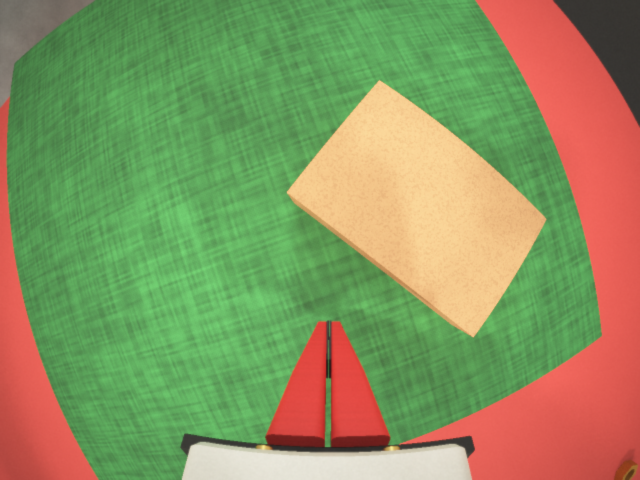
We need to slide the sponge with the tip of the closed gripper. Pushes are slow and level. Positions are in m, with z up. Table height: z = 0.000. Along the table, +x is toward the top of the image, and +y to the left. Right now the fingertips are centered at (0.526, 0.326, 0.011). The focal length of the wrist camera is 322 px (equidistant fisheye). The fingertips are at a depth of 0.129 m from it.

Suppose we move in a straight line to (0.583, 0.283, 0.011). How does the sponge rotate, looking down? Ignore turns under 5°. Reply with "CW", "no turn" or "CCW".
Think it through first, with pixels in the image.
The push goes from (329, 330) to (431, 195).
In the image, it goes mostly up.
The center of mass is at (422, 209).
The push's line passes through the center of mass.
Pushing up, through the center of mass, slides it with almost no turn.
Answer: no turn

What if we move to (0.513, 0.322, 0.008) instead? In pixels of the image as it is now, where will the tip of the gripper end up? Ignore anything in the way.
(338, 358)
